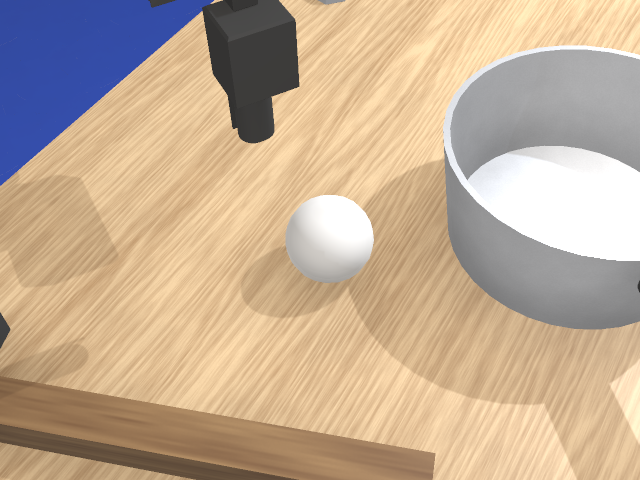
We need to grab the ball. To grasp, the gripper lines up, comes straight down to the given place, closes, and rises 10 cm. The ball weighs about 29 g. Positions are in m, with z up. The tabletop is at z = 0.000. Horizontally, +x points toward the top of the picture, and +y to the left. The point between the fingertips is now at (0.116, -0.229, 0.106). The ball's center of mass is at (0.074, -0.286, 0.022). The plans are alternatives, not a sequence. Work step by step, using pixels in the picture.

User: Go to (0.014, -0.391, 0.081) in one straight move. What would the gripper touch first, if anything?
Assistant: Path of the gripper's tip: (204, 58) to (586, 256)
Height above the table: 0.106 m to 0.081 m
Nothing is in the way.
Answer: Nothing

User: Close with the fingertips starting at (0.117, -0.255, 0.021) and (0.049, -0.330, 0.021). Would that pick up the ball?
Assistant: Open fingertips: (272, 181) and (418, 278)
Their height above the table: 0.021 m
Way in: clear.
The fingers overlap it by 0.024 m from their tips.
Width at the pads: 0.043 m
Once gripped, the pads press on it about 10° from head-on.
Weight: about 29 g
Center of mass: (329, 238), 0.011 m horizontally from the middle of where it's gripped
The pads can hold that.
Answer: Yes
